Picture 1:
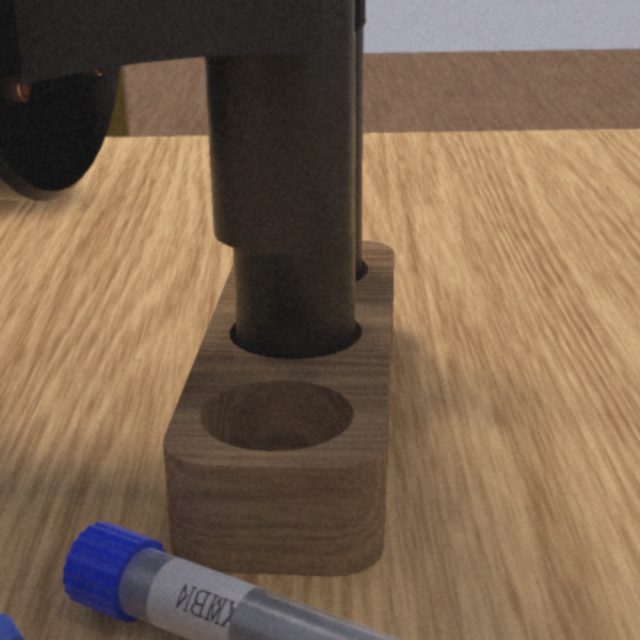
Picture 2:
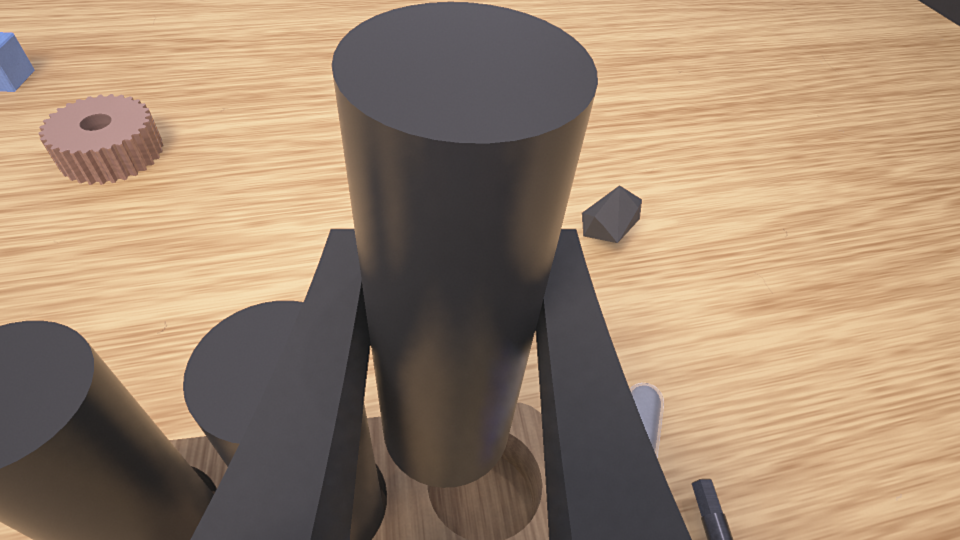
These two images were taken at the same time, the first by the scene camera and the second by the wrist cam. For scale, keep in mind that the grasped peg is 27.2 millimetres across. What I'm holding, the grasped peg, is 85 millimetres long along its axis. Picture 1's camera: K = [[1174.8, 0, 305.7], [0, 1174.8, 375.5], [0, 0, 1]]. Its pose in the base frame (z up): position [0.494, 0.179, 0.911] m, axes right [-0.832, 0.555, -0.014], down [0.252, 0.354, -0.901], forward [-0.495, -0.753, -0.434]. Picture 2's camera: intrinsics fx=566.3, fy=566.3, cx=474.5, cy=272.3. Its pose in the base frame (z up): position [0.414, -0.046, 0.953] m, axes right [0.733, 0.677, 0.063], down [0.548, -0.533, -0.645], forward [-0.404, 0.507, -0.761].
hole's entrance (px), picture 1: [276, 413]
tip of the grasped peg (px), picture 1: [283, 229]
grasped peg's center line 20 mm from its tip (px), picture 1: [281, 127]
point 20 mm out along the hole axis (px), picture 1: [274, 321]
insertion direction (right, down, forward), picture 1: [0.01, 0.90, 0.43]
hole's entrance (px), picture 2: [485, 480]
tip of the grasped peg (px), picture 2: [446, 424]
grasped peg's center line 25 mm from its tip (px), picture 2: [449, 364]
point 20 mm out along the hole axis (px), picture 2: [491, 450]
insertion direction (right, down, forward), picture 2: [-0.06, 0.65, 0.76]
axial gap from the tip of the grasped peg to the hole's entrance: 35 mm
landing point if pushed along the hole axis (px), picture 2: [443, 482]
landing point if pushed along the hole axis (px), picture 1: [287, 389]
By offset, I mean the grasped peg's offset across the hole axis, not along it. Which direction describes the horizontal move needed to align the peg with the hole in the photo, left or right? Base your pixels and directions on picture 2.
Right
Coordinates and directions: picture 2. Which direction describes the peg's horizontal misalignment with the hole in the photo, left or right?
Left
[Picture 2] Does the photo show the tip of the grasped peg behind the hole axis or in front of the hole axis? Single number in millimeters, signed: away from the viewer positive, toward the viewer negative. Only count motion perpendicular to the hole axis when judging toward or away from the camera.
-2
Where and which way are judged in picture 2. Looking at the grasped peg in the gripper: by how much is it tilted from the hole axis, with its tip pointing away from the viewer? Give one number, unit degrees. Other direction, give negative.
0
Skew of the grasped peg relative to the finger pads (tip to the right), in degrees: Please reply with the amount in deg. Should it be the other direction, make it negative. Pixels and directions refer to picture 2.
-4
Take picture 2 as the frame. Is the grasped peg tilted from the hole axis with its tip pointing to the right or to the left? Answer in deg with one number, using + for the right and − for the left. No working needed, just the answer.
0
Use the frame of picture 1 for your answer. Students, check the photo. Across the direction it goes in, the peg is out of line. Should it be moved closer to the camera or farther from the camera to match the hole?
Closer
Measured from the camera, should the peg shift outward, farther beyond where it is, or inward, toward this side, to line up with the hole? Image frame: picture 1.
Inward
